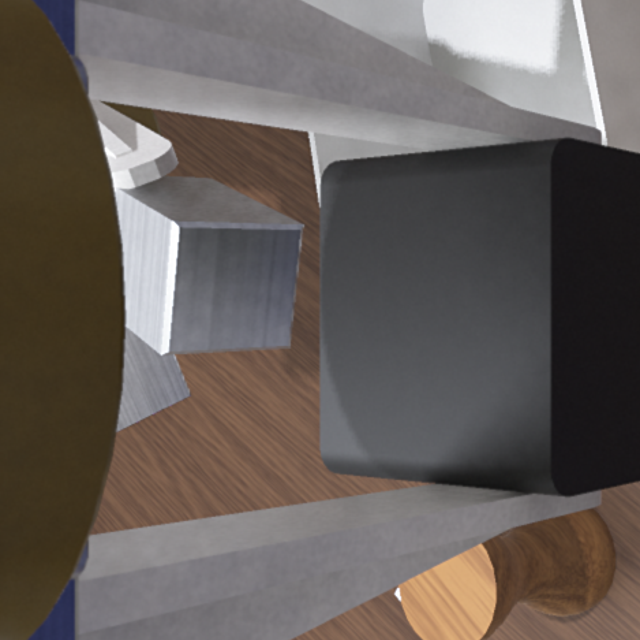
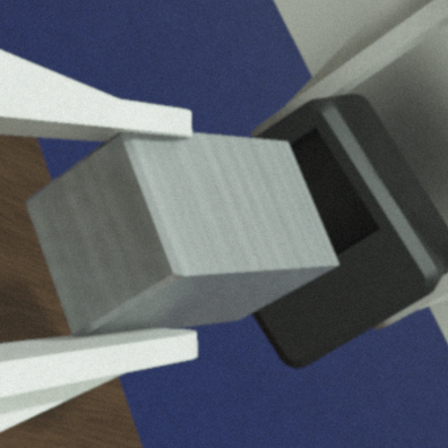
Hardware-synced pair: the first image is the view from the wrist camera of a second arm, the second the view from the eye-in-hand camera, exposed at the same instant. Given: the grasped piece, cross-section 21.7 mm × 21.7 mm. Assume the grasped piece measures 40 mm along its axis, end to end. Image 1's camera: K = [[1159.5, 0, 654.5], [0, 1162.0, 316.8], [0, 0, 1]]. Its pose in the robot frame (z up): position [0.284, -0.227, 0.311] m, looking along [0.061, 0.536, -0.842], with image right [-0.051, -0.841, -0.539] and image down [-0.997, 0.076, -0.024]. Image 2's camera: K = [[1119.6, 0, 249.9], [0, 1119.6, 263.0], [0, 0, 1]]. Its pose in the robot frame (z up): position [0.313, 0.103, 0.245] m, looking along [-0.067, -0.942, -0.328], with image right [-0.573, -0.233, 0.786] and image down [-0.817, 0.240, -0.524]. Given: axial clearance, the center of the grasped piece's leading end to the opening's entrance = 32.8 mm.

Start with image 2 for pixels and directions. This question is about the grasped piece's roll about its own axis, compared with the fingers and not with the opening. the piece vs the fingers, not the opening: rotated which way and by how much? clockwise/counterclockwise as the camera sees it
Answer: counterclockwise, 25°
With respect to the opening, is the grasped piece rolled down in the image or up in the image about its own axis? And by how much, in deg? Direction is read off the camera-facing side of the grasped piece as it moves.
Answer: down, 4 degrees
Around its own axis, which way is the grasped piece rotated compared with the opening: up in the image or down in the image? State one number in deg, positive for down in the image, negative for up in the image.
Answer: 4
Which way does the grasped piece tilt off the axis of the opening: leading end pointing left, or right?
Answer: right
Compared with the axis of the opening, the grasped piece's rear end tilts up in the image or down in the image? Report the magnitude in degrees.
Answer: up, 6 degrees
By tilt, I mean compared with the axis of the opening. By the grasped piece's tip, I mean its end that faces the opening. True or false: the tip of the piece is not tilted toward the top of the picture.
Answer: True
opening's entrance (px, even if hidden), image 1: (392, 281)
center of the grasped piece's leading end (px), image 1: (236, 289)
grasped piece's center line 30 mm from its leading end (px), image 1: (166, 244)
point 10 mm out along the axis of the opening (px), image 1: (344, 282)
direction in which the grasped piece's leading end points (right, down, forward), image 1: [0.67, 0.28, -0.69]
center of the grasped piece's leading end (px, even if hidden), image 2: (265, 232)
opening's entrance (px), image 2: (298, 209)
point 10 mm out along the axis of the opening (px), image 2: (286, 216)
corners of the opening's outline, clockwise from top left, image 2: (219, 190), (315, 126), (380, 228), (282, 289)
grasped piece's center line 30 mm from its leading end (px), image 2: (143, 235)
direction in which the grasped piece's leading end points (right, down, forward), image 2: [0.58, -0.04, 0.81]
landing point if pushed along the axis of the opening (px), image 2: (308, 207)
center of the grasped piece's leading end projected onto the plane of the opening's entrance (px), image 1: (383, 286)
